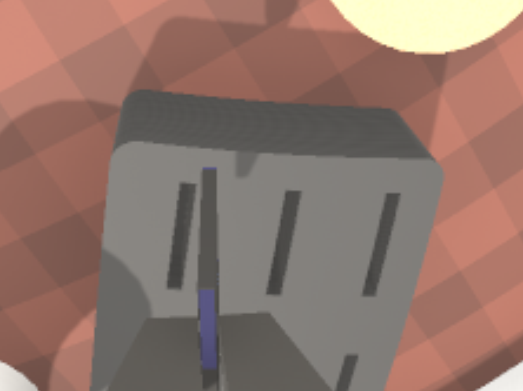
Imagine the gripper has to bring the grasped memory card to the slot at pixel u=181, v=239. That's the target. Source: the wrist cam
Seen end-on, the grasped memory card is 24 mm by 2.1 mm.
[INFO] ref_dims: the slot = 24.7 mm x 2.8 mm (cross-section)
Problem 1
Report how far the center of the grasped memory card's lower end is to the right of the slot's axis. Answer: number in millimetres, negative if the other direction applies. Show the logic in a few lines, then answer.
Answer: Leading end at (211, 231), slot at (181, 239)
Gap along the axis ≈ 19.8 mm
Pushed straight in, it lands at (206, 176)
Its miss has a component of 28.1 px to the right
Scale that way ≈ 5.46 px/mm
Offset = 28.1 / 5.46 = 5.1 mm
Final answer: 5.1

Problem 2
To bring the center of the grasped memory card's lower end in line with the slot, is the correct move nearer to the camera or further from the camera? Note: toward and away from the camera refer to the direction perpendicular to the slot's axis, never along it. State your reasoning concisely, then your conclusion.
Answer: Leading end at (211, 231), slot at (181, 239)
Gap along the axis ≈ 19.8 mm
Pushed straight in, it lands at (206, 176)
Its miss has a component of 61.2 px nearer to the camera
Scale that way ≈ 4.5 px/mm
Offset = 61.2 / 4.5 = 13.6 mm
Final answer: Further

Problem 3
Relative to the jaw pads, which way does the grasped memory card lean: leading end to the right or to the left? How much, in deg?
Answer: Right, 4 deg

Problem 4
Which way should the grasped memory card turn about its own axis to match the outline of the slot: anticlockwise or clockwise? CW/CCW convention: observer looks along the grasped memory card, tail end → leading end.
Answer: Clockwise

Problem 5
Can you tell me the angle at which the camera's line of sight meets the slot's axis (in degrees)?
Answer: 32 deg

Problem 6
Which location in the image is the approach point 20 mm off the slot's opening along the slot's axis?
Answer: (181, 299)

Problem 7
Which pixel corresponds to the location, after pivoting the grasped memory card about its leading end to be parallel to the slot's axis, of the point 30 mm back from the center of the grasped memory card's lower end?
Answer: (221, 351)

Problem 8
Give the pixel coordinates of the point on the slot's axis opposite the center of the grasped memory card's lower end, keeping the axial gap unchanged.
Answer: (181, 299)
